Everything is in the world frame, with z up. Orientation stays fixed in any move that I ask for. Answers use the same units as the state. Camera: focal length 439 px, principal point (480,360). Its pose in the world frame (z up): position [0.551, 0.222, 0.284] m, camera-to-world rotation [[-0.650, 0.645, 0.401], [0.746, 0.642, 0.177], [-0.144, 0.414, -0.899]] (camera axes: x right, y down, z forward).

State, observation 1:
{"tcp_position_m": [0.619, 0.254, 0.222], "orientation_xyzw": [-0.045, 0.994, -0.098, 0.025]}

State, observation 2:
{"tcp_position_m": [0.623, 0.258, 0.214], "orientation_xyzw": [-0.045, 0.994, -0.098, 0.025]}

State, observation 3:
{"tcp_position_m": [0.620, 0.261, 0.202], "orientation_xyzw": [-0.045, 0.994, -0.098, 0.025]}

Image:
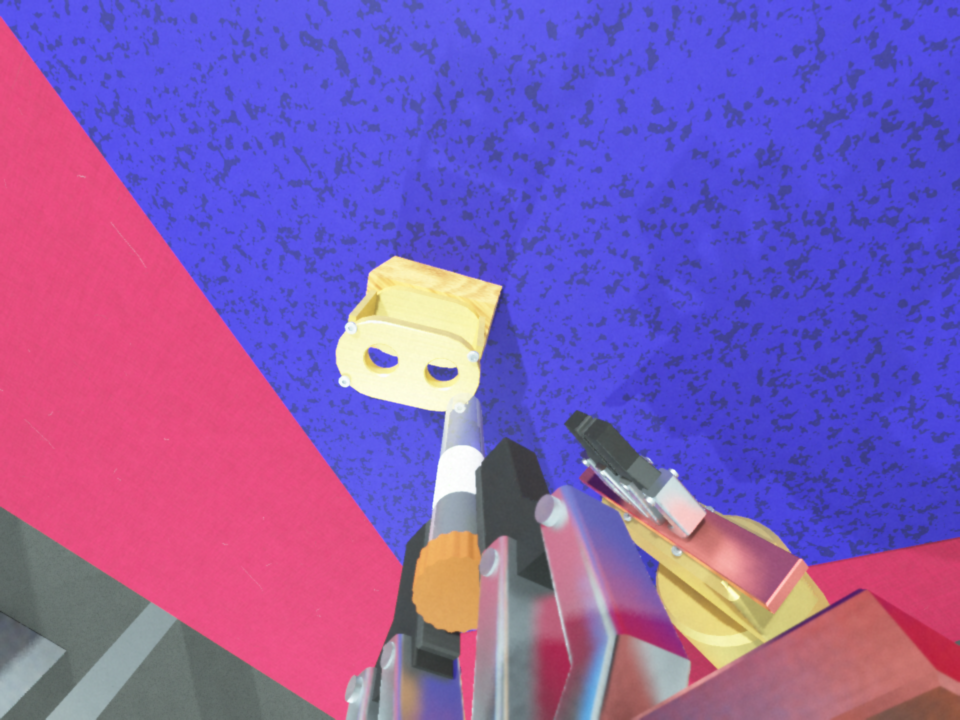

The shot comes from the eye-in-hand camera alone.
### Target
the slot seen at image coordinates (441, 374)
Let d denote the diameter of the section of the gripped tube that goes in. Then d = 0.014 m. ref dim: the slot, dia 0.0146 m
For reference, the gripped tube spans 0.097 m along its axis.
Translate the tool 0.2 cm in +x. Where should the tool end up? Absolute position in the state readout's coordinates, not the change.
[0.622, 0.261, 0.202]

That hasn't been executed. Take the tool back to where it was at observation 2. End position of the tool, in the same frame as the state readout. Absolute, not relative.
[0.623, 0.258, 0.214]

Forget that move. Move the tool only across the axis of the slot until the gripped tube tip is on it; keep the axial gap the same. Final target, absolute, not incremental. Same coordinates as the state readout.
[0.622, 0.249, 0.203]
